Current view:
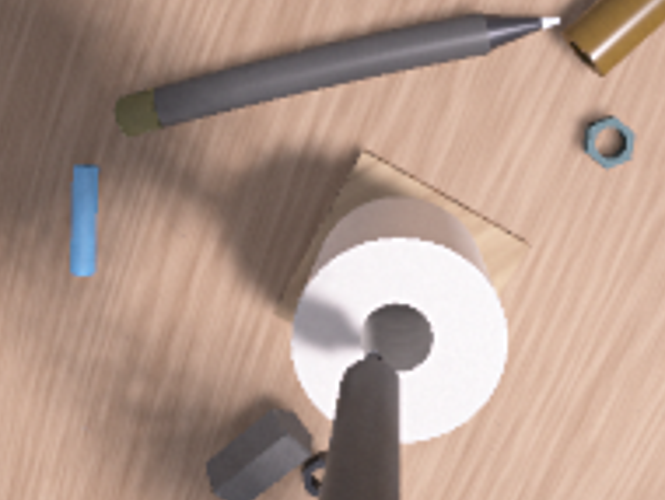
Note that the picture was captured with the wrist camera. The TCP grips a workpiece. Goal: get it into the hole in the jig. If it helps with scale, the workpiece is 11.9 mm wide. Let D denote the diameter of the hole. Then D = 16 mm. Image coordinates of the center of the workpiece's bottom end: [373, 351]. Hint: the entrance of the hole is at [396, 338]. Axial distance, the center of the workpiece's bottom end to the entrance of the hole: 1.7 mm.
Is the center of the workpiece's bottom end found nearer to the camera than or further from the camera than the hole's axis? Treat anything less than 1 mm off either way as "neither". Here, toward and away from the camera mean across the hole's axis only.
further
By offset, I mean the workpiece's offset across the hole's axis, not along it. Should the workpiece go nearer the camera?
Yes
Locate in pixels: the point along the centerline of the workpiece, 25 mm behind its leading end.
[369, 397]
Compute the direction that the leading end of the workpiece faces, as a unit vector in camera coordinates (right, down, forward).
[-0.01, -0.31, 0.95]
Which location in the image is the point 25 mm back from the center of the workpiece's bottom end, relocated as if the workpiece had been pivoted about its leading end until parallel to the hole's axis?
[369, 397]
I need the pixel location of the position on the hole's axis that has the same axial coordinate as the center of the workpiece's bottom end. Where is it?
[396, 341]
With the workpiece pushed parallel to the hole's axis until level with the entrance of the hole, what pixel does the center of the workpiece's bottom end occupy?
[374, 349]
